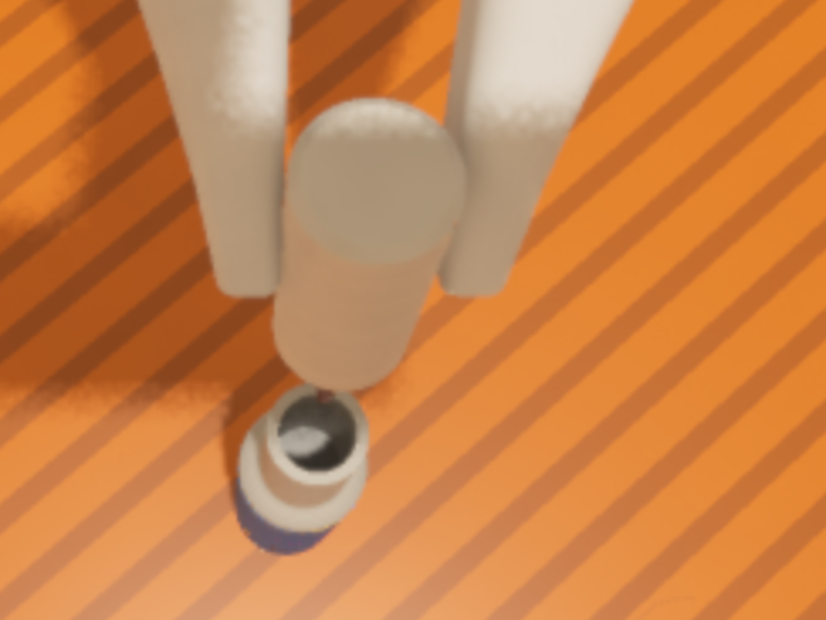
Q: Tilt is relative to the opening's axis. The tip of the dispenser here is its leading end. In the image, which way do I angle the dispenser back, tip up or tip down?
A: Tip up
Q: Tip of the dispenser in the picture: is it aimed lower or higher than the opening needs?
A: lower
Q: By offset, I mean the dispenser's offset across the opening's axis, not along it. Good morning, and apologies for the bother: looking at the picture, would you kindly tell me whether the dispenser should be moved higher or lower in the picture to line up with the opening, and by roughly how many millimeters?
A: Lower, by 4 mm
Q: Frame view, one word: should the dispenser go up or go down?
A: down
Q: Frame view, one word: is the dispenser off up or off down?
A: up
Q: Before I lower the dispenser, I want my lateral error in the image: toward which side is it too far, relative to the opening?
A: The right.
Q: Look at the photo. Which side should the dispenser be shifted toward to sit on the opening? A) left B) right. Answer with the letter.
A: A
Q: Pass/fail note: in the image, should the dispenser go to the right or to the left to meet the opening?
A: To the left
